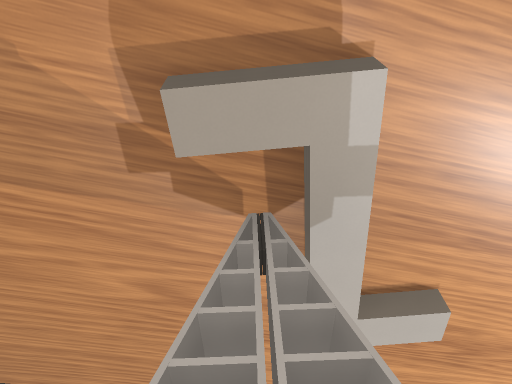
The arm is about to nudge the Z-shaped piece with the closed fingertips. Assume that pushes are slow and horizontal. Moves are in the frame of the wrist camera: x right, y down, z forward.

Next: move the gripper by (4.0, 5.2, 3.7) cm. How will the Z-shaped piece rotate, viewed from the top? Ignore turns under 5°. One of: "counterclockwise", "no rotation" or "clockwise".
counterclockwise
